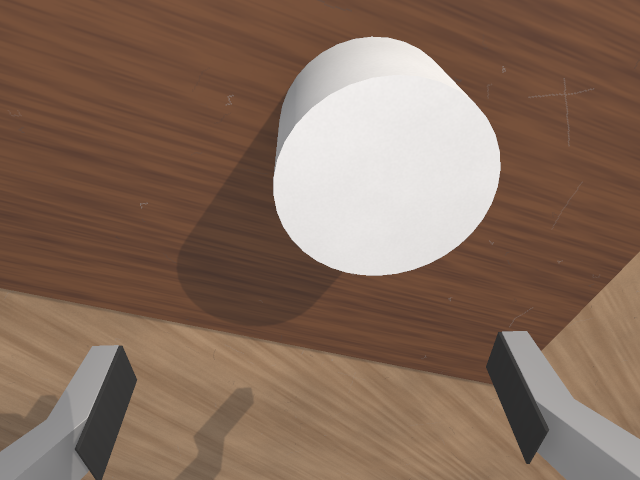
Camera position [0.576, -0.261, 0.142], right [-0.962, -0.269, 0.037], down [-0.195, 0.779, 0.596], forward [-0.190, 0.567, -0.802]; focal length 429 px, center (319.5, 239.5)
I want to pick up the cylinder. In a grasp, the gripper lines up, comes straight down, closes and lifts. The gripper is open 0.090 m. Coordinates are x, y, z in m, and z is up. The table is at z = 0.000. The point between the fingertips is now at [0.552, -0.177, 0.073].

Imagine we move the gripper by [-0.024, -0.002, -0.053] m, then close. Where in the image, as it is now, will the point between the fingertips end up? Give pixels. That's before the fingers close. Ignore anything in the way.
[377, 240]

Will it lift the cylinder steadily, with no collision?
No.

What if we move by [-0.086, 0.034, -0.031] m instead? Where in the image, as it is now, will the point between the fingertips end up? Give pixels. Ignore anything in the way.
[500, 375]

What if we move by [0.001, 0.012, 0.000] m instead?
[298, 384]

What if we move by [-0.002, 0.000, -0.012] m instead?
[317, 322]
